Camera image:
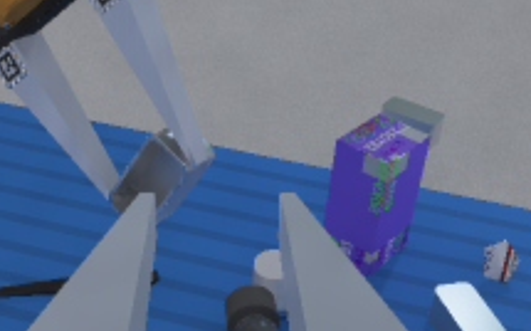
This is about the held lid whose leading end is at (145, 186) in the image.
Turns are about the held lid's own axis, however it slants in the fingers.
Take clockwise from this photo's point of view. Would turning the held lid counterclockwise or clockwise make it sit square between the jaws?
Clockwise
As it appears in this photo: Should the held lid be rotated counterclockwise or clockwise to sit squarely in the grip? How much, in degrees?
Clockwise, 19°
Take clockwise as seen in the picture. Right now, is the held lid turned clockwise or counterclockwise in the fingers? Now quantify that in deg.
Counterclockwise, 19°
